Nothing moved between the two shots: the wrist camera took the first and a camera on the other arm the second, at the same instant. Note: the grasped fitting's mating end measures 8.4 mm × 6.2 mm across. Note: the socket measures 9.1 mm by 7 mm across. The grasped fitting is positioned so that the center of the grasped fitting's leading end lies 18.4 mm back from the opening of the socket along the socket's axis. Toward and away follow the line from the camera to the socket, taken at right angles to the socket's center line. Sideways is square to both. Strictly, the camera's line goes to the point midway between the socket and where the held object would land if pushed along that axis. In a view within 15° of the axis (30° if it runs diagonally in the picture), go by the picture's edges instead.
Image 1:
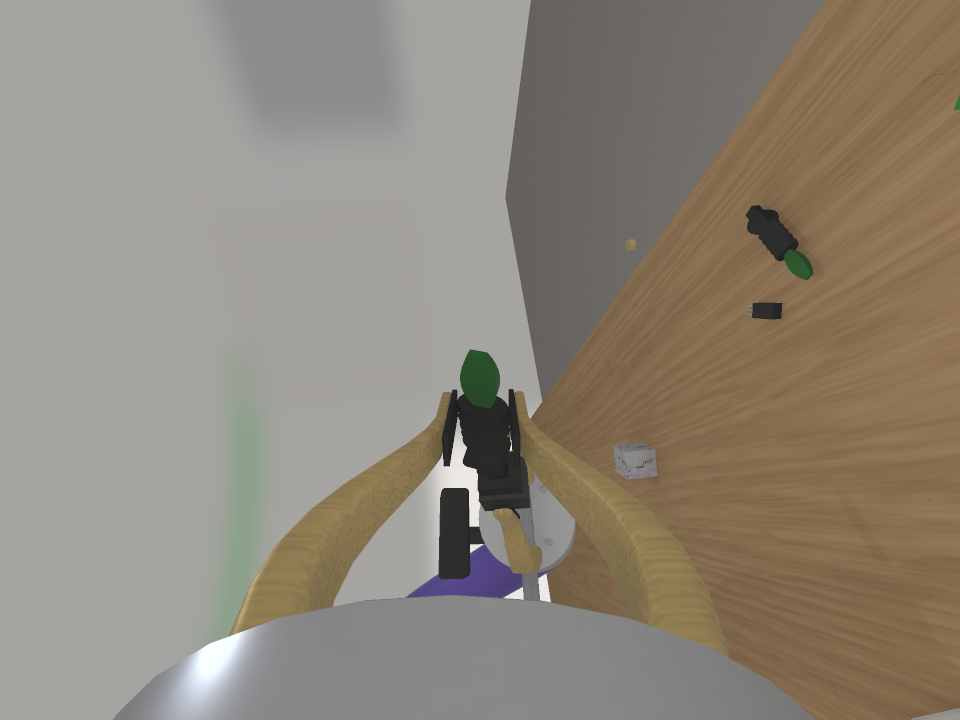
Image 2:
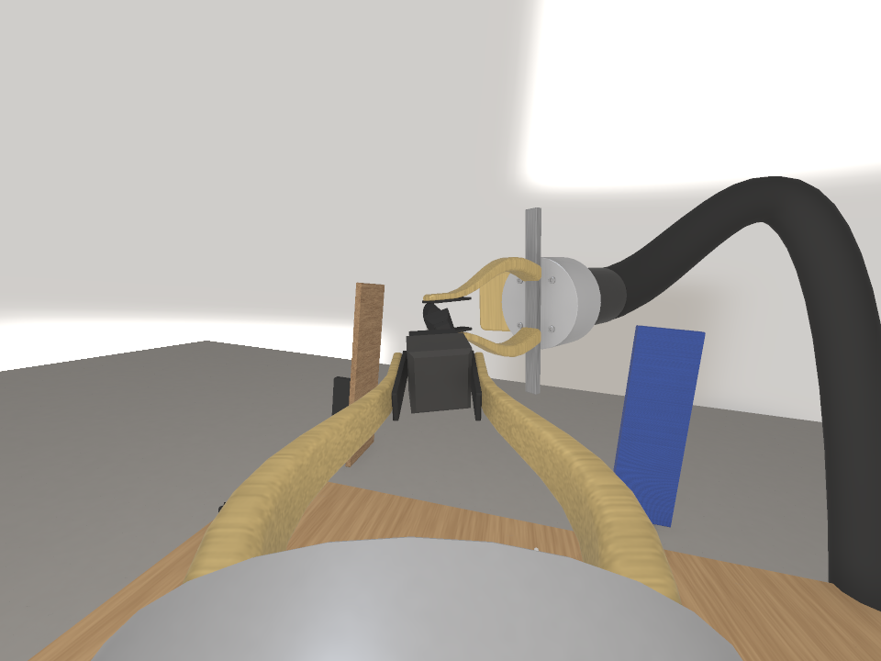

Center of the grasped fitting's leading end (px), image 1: [488, 469]
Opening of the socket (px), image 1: [498, 470]
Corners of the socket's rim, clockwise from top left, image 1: [488, 464], [507, 462], [508, 476], [488, 478]
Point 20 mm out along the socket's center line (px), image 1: [489, 450]
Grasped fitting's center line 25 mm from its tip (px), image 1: [486, 439]
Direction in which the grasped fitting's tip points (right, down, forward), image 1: [0.06, 0.65, 0.76]
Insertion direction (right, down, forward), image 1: [0.22, 0.64, 0.74]
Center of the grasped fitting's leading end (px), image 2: [445, 333]
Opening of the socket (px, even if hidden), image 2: [432, 353]
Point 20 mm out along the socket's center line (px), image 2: [426, 334]
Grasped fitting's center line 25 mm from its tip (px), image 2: [437, 324]
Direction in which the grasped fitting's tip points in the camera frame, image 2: [0.14, 0.19, -0.97]
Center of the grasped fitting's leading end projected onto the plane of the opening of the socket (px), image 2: [452, 350]
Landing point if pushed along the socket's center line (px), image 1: [497, 487]
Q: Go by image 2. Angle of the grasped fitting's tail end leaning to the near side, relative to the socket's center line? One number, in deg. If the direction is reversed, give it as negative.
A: -9
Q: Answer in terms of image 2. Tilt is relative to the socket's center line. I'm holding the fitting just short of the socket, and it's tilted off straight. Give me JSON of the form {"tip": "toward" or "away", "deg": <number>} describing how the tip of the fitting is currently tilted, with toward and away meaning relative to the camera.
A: {"tip": "toward", "deg": 9}
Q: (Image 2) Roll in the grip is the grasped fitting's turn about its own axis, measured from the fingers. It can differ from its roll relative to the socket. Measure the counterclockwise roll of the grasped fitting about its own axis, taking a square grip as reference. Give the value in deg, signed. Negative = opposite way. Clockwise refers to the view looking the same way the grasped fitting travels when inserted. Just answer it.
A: -16
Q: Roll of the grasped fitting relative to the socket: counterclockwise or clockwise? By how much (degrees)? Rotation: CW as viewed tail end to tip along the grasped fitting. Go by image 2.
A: 16 degrees clockwise
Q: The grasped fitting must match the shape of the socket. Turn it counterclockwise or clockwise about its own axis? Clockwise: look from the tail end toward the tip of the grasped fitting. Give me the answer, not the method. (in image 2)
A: Counterclockwise
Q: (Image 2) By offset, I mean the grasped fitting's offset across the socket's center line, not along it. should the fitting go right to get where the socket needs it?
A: no
